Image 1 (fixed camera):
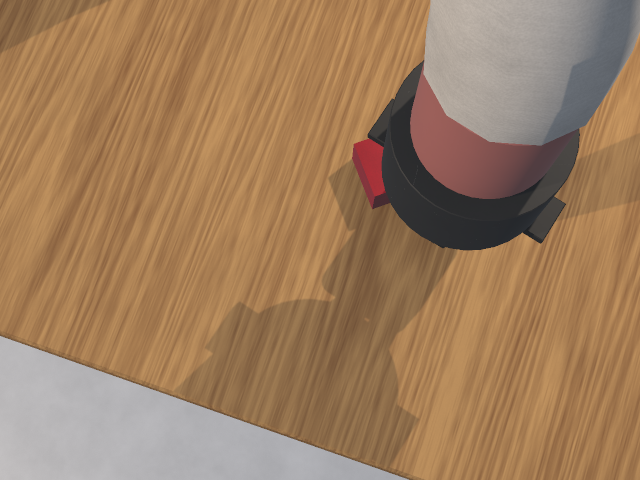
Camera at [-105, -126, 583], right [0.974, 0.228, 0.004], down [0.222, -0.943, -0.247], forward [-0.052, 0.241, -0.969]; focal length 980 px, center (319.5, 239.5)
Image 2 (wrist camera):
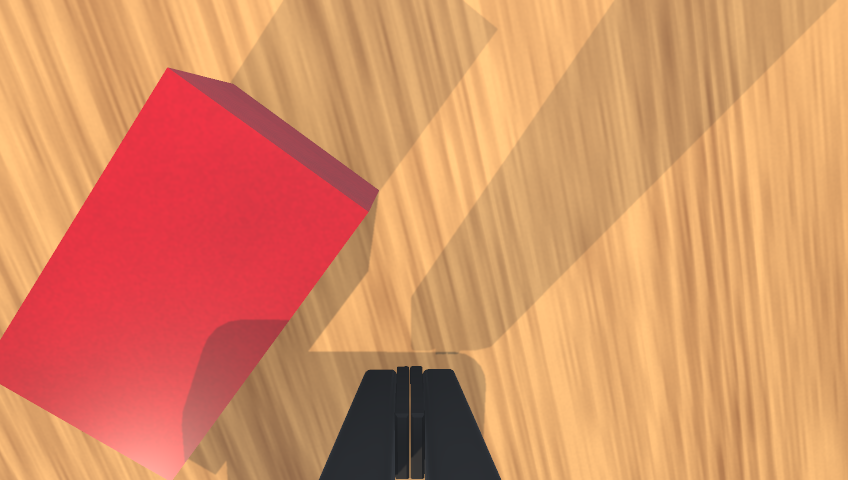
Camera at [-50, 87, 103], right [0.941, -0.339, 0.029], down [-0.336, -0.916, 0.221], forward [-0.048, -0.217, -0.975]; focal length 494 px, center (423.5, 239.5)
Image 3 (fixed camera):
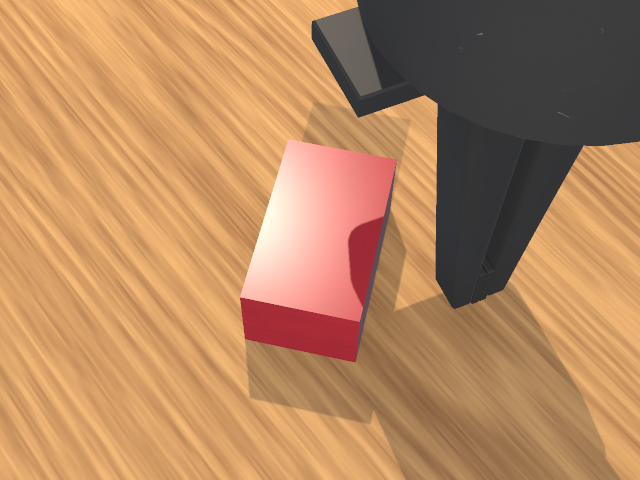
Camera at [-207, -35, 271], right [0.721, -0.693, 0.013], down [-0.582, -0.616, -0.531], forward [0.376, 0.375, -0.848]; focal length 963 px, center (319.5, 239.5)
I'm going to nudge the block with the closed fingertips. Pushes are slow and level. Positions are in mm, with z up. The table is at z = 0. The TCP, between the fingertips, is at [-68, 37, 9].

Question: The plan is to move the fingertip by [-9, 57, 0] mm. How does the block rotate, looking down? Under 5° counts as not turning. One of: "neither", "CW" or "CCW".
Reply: CCW

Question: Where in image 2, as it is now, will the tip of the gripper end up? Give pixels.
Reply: [256, 148]
